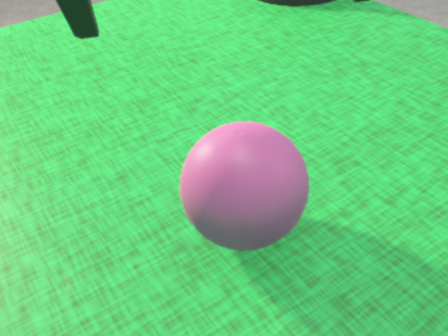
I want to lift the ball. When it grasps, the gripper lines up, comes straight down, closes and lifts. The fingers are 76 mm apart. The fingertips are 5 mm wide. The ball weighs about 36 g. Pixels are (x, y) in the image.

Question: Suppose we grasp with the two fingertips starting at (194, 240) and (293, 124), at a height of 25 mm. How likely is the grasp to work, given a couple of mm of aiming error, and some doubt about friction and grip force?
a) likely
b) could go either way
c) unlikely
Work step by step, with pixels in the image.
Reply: Way in: clear.
The fingers overlap it by 24 mm from their tips.
Width at the pads: 48 mm
Once gripped, the pads press on it about 5° from head-on.
Weight: about 36 g
Center of mass: (245, 185), 1 mm horizontally from the middle of where it's gripped
The pads can hold that.
Answer: a
